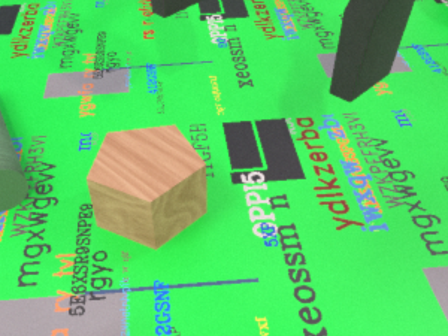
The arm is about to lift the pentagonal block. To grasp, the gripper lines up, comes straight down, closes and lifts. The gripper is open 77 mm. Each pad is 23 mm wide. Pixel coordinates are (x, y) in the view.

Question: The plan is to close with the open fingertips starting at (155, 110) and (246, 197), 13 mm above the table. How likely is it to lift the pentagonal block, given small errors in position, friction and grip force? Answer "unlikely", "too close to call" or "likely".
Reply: too close to call
